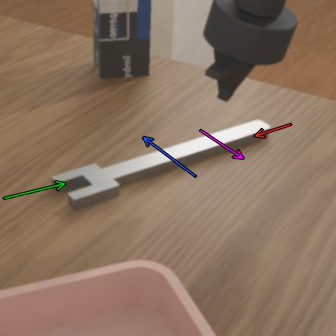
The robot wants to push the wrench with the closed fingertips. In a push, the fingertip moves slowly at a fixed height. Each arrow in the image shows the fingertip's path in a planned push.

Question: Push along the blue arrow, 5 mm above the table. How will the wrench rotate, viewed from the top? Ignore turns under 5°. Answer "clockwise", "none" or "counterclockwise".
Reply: counterclockwise
